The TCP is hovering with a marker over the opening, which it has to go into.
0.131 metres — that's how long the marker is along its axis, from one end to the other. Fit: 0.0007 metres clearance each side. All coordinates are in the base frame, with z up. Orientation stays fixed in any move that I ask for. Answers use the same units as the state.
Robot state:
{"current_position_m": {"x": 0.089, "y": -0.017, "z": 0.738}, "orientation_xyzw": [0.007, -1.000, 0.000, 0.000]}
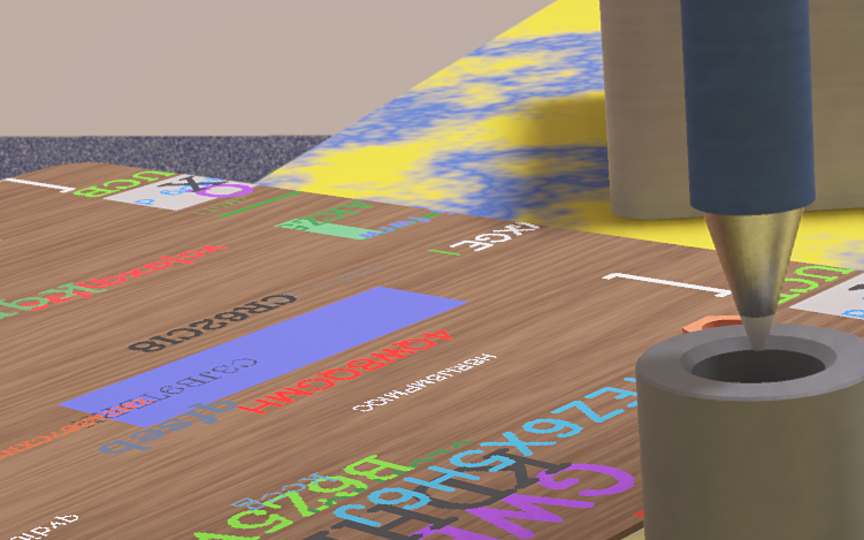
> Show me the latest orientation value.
[0.007, -1.000, 0.000, 0.000]
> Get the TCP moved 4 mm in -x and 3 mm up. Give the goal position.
{"x": 0.085, "y": -0.017, "z": 0.741}
